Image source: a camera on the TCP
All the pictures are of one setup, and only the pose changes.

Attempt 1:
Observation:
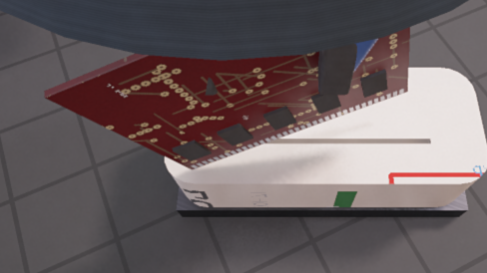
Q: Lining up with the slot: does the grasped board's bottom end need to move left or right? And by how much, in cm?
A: Right, 0.97 cm
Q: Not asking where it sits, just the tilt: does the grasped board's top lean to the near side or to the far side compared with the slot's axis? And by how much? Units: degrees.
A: Near side, 10°

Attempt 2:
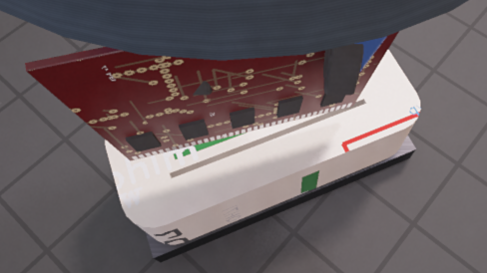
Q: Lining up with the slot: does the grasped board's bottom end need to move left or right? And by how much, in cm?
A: Right, 0.83 cm
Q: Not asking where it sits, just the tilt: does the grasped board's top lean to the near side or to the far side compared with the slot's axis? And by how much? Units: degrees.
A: Near side, 9°

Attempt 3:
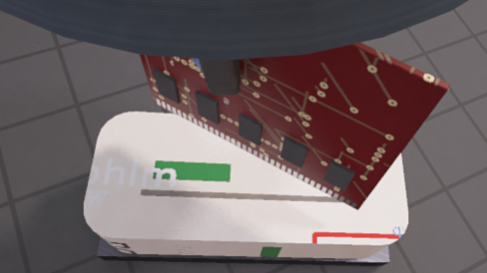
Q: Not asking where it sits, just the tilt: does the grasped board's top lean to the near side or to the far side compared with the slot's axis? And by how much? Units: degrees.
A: Far side, 3°

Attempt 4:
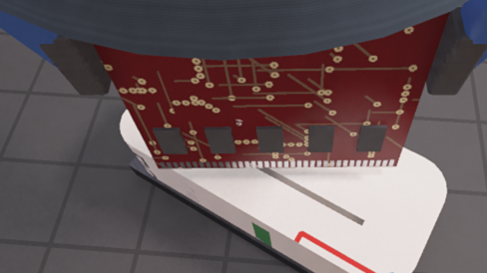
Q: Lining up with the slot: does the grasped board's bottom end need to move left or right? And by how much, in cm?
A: Left, 0.47 cm
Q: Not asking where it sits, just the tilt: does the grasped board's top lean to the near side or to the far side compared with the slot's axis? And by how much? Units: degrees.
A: Far side, 7°

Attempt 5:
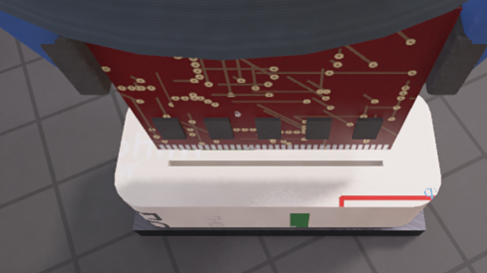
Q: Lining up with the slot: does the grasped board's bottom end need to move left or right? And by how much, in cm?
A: 0.00 cm
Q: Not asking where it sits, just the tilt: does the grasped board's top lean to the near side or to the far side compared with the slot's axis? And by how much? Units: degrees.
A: 0°

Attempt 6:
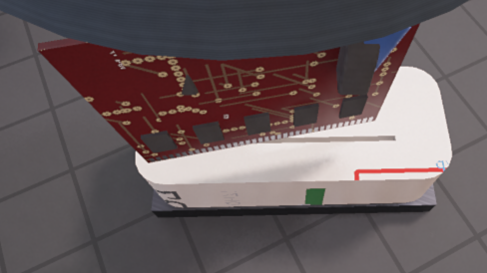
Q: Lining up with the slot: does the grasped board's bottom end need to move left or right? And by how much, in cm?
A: Right, 0.94 cm
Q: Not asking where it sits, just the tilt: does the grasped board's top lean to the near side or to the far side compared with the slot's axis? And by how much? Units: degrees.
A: Near side, 4°
